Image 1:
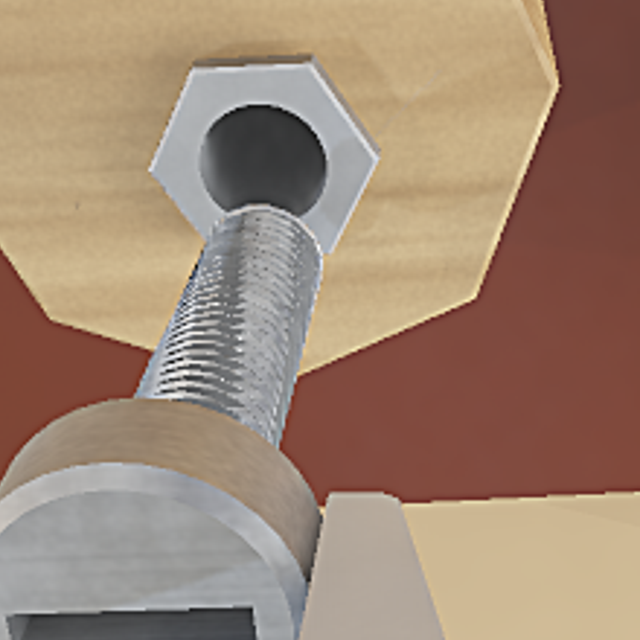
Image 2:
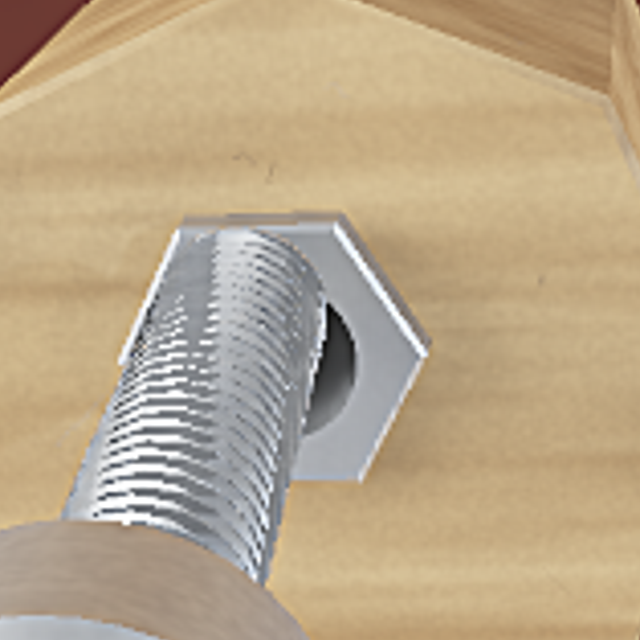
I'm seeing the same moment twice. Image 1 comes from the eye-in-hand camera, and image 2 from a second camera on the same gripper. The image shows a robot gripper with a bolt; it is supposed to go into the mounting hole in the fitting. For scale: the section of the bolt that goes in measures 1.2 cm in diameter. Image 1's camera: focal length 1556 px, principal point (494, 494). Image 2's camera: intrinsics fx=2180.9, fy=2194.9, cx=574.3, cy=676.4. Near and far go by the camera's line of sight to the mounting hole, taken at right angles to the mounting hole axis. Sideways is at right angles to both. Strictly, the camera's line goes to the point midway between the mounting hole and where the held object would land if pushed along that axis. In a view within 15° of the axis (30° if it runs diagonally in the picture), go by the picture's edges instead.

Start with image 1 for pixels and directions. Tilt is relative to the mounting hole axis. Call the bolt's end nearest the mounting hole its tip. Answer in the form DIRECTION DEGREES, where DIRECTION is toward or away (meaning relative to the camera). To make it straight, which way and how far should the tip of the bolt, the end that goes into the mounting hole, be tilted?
toward 2
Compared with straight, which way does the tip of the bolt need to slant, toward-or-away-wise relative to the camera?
Toward the camera
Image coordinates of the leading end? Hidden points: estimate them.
(264, 259)
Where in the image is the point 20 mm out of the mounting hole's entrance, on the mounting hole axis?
(242, 246)
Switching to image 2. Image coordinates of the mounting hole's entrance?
(271, 360)
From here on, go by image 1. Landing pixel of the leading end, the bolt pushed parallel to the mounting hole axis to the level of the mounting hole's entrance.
(271, 230)
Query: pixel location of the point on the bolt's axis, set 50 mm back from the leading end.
(172, 519)
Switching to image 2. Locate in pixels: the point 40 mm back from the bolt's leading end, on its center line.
(151, 588)
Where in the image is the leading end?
(244, 304)
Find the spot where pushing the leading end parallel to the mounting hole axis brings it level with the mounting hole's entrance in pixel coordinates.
(261, 270)
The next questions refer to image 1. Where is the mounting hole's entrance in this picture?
(263, 166)
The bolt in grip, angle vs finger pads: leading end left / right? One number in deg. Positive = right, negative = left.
0
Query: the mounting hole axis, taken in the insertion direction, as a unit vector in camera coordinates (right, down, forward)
[-0.03, -0.54, 0.84]
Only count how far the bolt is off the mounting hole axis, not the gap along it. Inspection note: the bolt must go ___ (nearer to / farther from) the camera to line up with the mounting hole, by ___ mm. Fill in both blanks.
Nearer to, 6.5 mm
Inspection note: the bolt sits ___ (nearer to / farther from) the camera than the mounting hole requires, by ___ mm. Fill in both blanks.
Farther from, 6.5 mm
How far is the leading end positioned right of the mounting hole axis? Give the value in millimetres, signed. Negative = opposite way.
2.3
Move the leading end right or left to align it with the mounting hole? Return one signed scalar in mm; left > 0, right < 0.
2.3
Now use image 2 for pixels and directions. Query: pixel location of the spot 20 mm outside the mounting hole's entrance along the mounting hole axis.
(225, 470)
